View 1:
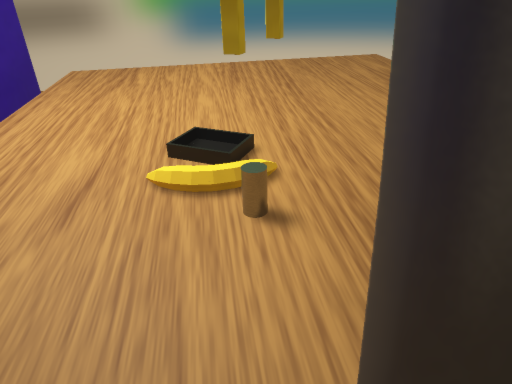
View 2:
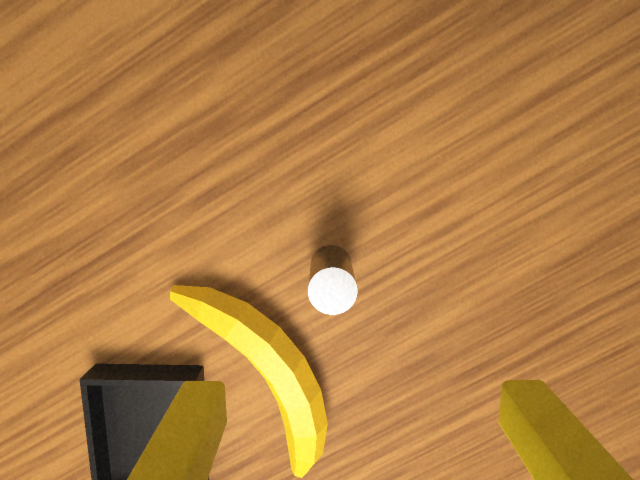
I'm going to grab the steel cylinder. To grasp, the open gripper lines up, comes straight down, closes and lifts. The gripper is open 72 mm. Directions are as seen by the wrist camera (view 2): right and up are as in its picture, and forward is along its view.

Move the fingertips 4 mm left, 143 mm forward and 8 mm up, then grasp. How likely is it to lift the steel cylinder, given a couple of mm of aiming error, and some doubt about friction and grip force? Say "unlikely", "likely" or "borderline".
borderline
